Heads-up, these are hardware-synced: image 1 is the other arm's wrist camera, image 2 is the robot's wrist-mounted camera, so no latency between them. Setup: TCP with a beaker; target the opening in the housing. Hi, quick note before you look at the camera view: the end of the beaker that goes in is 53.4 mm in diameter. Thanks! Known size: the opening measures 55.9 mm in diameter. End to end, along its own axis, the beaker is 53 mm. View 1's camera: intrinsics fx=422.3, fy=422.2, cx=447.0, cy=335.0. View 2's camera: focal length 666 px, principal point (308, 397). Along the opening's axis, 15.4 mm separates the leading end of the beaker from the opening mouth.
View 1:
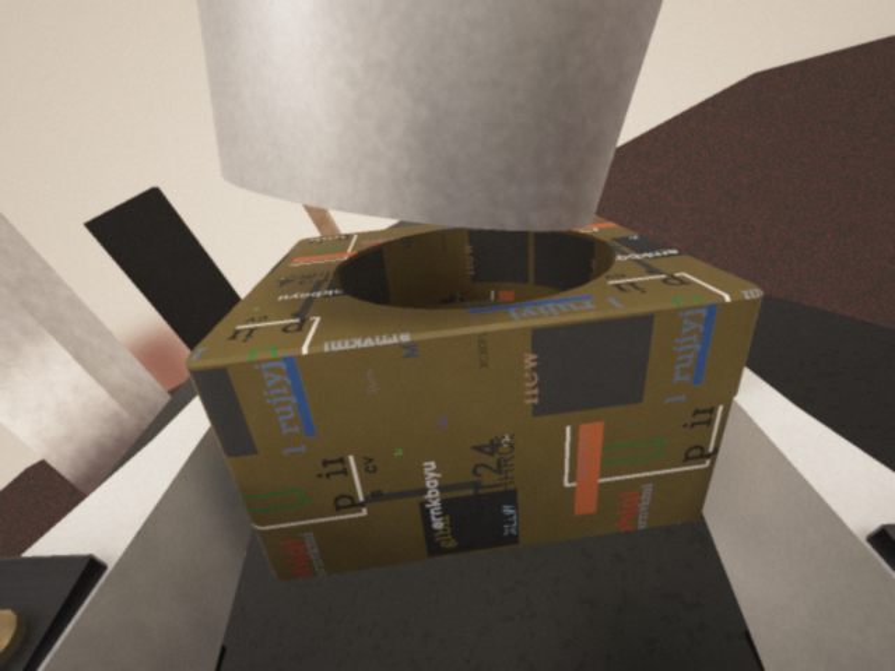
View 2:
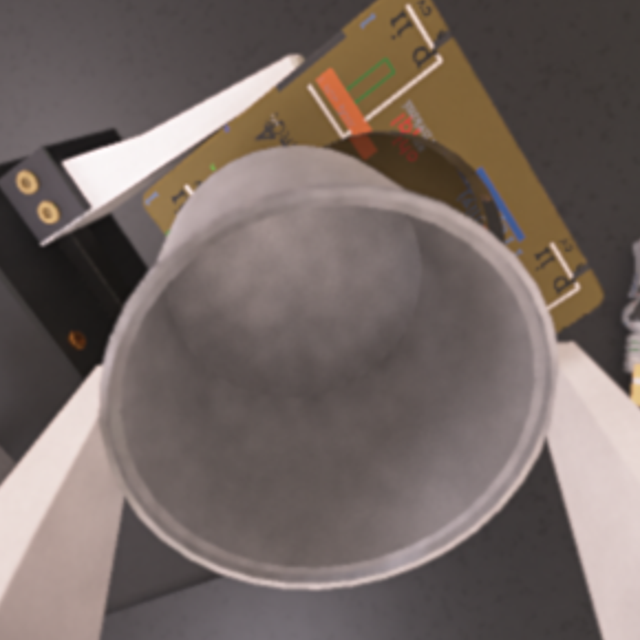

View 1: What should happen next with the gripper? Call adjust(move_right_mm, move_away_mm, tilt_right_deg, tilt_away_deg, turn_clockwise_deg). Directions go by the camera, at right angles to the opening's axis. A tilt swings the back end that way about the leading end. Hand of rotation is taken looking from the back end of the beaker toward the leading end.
adjust(8.4, 16.2, -13, -2, 0)
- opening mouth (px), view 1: (470, 255)
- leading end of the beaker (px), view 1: (416, 191)
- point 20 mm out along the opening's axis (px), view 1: (462, 149)
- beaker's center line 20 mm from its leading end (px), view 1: (430, 37)
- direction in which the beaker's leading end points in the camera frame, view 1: [-0.13, 0.90, 0.41]
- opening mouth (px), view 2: (380, 265)
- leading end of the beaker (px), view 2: (295, 284)
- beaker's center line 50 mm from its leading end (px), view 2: (333, 411)
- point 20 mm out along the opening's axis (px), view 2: (388, 281)
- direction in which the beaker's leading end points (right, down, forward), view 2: [-0.12, -0.50, 0.86]
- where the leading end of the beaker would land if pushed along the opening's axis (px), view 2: (298, 272)
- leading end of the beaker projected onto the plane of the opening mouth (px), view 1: (427, 286)
